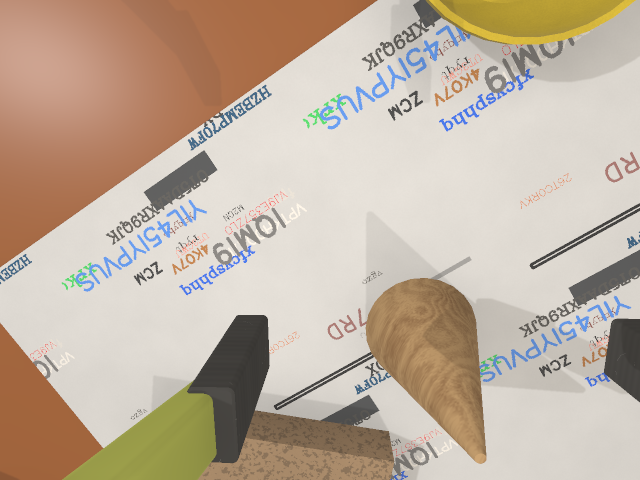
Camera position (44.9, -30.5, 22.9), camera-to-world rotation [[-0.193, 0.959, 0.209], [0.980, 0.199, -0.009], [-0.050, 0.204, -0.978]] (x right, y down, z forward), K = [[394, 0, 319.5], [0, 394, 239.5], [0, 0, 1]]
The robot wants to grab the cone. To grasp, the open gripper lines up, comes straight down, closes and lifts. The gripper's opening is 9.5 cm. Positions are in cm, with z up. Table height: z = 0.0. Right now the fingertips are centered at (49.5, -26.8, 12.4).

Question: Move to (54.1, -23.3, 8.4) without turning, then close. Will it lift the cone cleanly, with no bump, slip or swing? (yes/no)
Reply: yes

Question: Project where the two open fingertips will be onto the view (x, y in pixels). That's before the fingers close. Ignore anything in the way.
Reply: (350, 416) and (587, 422)

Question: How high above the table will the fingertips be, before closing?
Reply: 8.4 cm

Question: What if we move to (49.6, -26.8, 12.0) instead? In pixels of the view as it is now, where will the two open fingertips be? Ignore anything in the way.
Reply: (270, 341) and (595, 345)

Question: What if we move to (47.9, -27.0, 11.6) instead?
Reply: (276, 283) and (602, 285)
